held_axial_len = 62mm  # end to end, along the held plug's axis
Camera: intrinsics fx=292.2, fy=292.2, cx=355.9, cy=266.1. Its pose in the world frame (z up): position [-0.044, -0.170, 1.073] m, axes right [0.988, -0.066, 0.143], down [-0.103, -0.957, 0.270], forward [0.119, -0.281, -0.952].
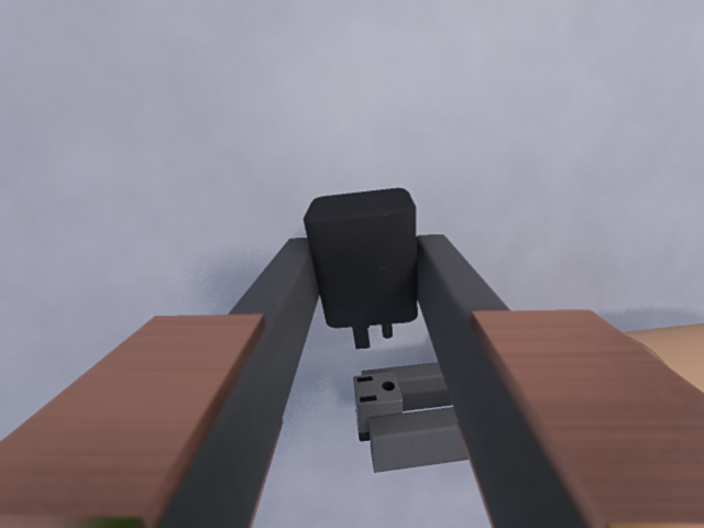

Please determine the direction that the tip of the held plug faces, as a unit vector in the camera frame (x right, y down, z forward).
[0.12, 0.86, 0.50]
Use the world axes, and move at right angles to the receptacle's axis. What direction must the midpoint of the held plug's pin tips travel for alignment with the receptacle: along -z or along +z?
-z
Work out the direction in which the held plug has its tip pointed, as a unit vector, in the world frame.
[0.09, -0.97, -0.23]
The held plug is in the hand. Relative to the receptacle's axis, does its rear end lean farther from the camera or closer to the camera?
closer
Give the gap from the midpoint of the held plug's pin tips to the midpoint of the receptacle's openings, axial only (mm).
31 mm
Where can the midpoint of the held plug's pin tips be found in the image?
[374, 336]
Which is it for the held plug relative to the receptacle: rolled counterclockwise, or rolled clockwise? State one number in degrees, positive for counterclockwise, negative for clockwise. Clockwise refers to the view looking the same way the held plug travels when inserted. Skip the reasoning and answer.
-8
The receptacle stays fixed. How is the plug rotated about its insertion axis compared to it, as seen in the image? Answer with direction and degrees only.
clockwise 8 degrees
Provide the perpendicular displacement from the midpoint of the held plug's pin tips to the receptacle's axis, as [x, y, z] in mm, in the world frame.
[0.6, 0.2, -2.0]
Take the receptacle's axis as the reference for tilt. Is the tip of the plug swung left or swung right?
It's swung right.
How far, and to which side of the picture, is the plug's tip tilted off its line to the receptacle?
4° to the right
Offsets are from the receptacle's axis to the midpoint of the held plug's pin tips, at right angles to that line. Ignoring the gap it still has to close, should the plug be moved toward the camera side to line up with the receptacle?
No
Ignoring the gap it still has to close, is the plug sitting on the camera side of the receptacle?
Yes
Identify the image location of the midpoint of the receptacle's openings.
[376, 387]
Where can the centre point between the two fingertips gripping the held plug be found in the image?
[366, 264]
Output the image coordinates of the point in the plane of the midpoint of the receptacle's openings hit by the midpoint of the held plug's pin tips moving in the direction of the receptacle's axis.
[376, 390]
